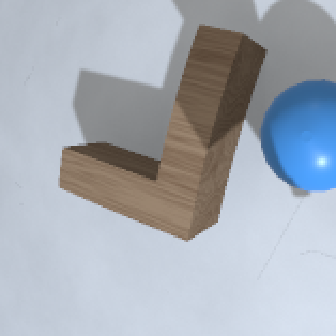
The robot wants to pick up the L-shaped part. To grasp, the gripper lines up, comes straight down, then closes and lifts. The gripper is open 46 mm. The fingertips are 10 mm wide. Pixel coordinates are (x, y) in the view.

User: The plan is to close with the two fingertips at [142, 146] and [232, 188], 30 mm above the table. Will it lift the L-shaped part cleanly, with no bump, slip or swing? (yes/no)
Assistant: yes
